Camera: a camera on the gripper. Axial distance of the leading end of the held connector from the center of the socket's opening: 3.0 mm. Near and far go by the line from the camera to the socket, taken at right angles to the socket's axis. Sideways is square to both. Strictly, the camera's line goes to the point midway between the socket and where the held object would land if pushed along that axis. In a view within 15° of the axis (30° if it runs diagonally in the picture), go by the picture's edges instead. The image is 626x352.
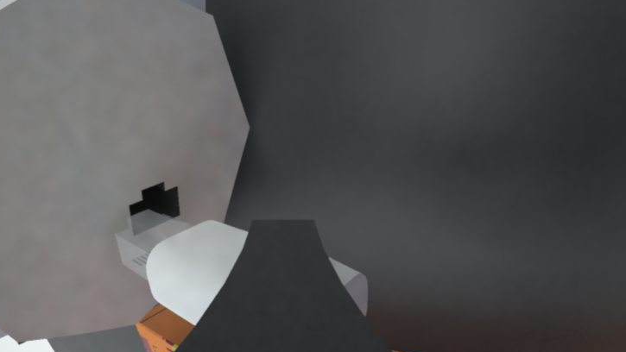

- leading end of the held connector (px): (142, 238)
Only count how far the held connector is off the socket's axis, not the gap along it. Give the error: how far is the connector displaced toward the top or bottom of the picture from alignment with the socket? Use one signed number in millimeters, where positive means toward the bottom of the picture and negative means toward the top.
+6 mm
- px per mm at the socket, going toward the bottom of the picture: 4.7
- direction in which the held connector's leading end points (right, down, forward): [-0.77, -0.08, 0.63]
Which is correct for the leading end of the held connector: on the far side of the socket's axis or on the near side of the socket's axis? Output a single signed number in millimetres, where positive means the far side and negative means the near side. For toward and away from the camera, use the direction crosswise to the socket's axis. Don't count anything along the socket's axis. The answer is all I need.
-1
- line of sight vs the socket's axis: 42 degrees
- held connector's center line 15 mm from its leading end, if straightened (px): (189, 272)
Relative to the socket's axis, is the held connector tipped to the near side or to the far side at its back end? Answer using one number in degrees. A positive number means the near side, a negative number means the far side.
7
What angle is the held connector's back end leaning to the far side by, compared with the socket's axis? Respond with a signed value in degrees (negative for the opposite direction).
-7
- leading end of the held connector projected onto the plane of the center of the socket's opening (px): (134, 231)
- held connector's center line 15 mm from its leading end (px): (187, 261)
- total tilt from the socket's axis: 9 degrees
